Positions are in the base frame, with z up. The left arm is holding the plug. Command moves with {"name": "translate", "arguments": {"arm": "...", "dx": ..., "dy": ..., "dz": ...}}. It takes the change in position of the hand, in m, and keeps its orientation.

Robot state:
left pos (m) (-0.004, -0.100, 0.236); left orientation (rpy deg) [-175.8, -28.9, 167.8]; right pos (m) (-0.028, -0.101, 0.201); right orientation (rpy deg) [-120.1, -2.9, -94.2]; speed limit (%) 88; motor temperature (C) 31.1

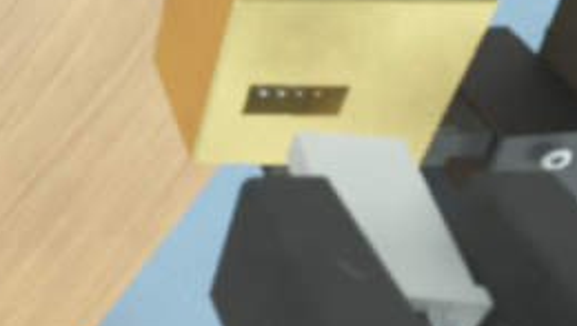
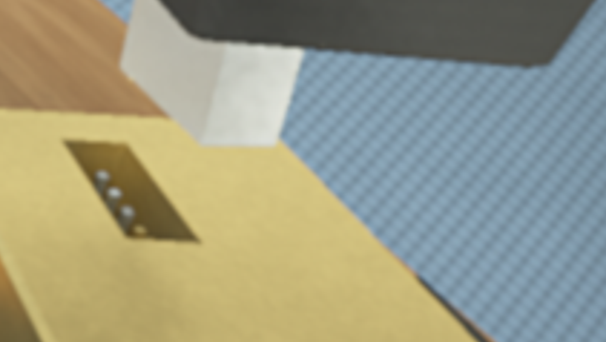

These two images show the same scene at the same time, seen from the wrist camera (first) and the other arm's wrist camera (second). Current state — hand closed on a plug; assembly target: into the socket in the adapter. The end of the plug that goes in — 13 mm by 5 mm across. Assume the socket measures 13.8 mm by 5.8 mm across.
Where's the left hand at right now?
(-0.004, -0.100, 0.236)

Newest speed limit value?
88%

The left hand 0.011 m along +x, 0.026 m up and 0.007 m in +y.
{"name": "translate", "arguments": {"arm": "left", "dx": 0.011, "dy": 0.007, "dz": 0.026}}
